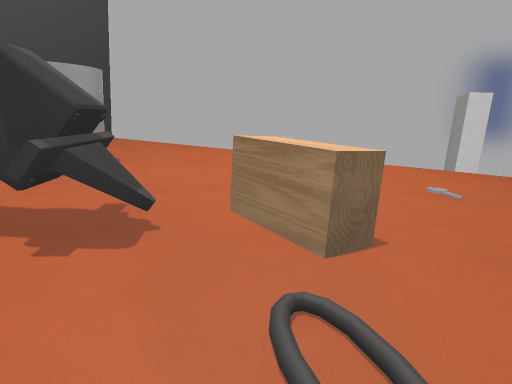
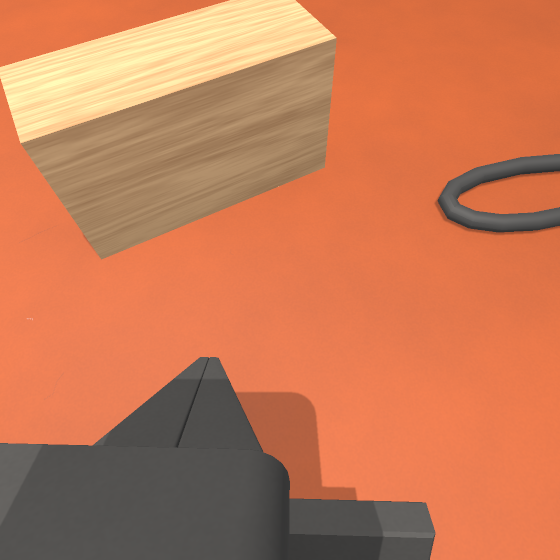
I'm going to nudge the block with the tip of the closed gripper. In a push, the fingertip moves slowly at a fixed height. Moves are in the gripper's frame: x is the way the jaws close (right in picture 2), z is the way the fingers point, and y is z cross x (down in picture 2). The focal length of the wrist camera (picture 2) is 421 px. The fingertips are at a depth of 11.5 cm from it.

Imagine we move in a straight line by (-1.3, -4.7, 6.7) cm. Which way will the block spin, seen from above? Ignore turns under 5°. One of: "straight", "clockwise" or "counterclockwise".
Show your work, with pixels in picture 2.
The push goes from (210, 366) to (199, 154).
In picture 2, it goes mostly up.
The center of mass is at (188, 126). Projected to the push's height, it's at (195, 153).
The push's line passes through the center of mass.
Pushing up, through the center of mass, slides it with almost no turn.
Answer: straight

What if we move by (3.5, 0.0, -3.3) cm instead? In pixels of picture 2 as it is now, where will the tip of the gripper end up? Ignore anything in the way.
(353, 468)

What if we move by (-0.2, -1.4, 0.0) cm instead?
(197, 320)
